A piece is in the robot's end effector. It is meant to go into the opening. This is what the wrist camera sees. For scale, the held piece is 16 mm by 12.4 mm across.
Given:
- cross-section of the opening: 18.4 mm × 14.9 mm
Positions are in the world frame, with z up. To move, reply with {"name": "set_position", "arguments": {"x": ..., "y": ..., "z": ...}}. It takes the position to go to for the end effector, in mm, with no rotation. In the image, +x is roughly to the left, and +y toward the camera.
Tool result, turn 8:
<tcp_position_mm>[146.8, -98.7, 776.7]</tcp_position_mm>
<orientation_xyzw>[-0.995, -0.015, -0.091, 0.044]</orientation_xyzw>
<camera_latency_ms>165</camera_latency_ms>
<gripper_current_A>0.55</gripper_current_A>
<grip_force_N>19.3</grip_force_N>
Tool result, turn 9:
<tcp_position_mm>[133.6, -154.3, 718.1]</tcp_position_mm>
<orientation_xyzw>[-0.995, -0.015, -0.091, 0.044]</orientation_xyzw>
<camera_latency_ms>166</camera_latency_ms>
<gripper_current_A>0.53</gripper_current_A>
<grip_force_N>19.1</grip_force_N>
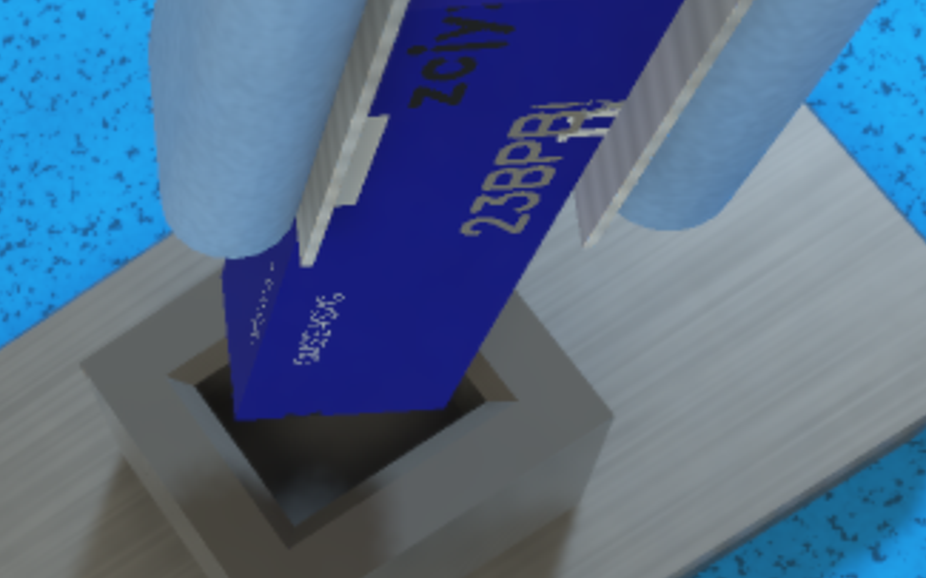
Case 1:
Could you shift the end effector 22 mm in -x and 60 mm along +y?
{"name": "set_position", "arguments": {"x": 111.6, "y": -94.3, "z": 718.1}}

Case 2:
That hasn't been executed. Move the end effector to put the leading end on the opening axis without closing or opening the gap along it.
{"name": "set_position", "arguments": {"x": 133.2, "y": -153.0, "z": 718.1}}
